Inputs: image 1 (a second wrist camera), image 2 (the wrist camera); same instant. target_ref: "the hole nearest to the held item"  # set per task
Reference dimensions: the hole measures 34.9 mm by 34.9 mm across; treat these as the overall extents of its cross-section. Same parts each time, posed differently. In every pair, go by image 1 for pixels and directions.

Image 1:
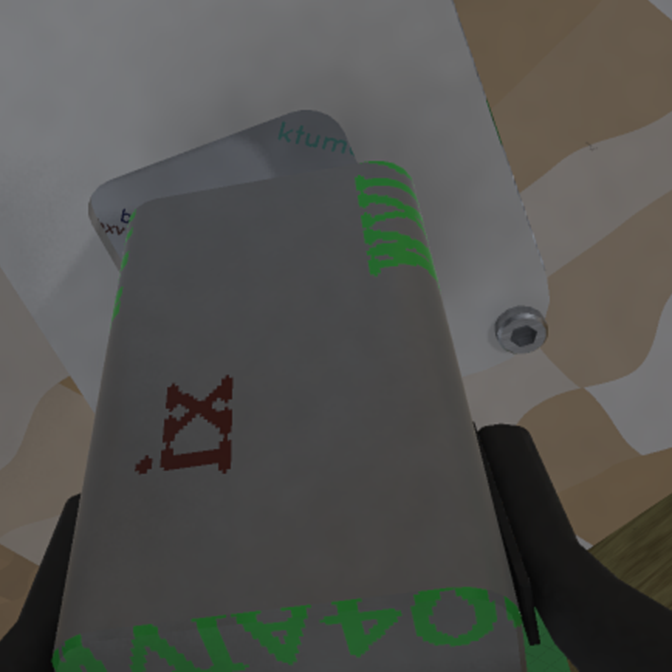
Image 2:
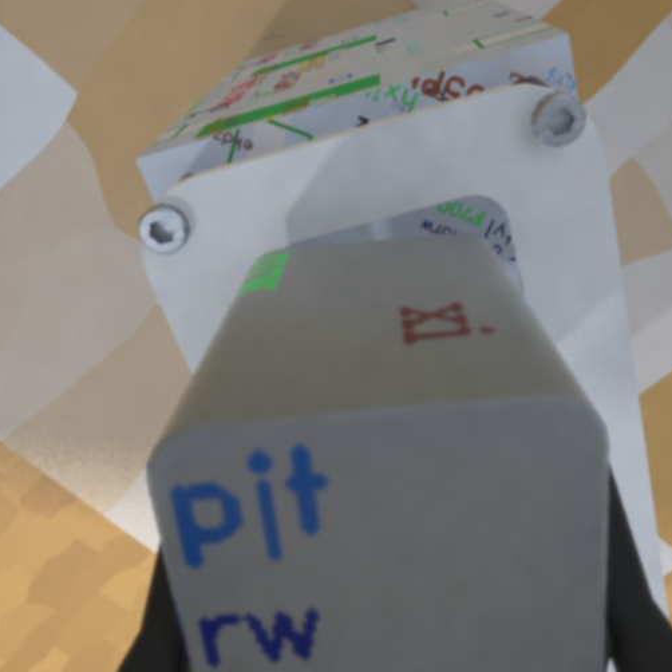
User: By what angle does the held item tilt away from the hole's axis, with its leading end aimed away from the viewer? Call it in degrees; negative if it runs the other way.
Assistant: -7

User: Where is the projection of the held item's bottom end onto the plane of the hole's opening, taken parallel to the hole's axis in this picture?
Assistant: [287, 248]

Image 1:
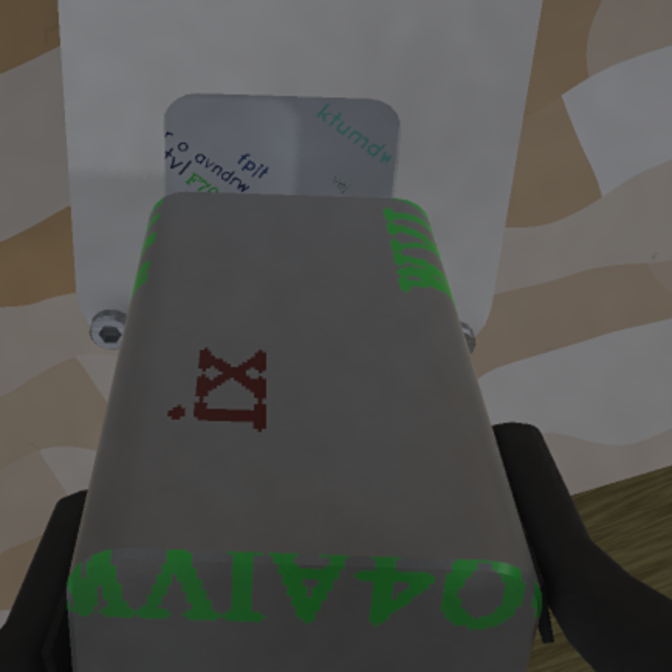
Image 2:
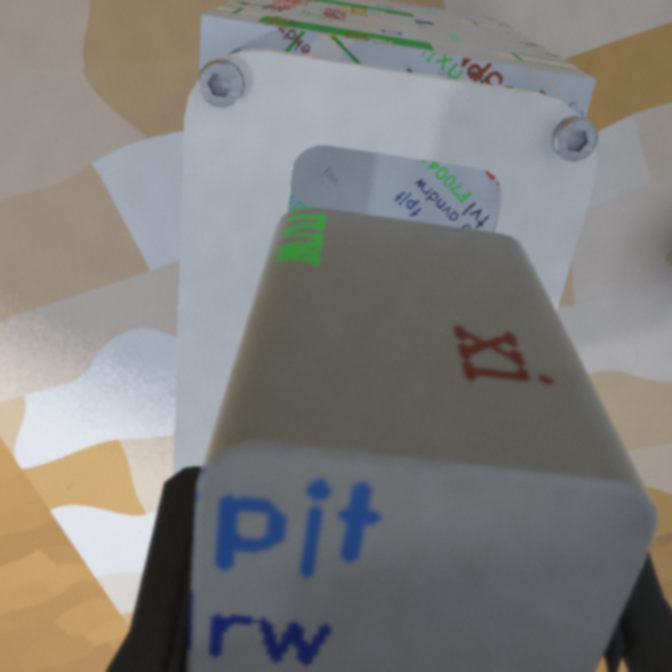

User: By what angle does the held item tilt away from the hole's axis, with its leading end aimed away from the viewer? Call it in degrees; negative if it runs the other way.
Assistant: 0

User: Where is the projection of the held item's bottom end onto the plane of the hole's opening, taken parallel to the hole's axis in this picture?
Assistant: [282, 199]

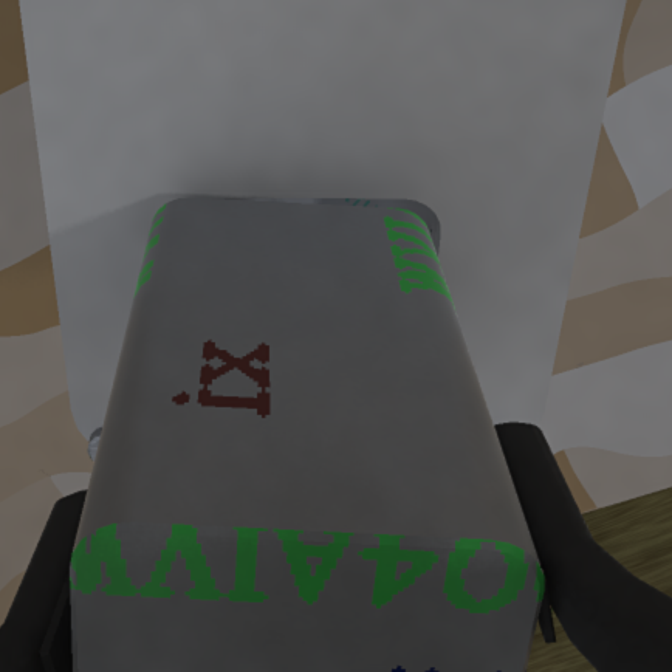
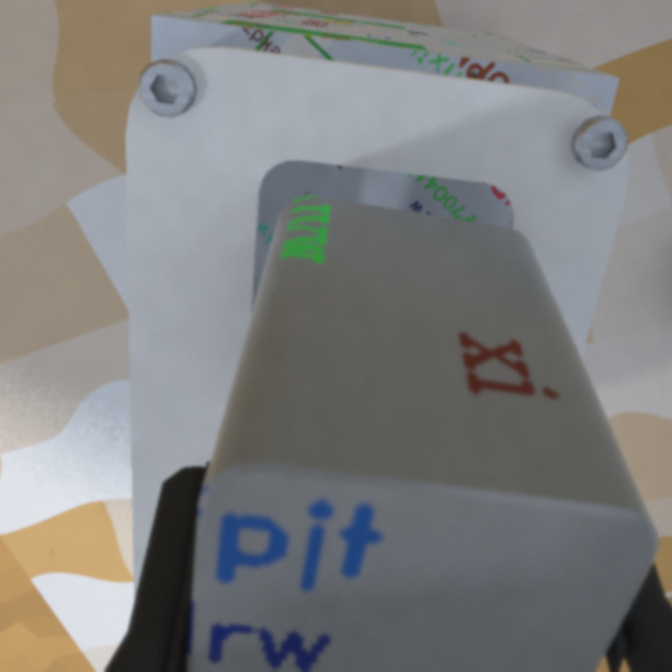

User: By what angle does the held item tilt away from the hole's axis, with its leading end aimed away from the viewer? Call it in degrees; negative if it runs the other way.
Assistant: 6

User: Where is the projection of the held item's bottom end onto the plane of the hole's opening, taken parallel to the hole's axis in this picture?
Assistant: [283, 295]
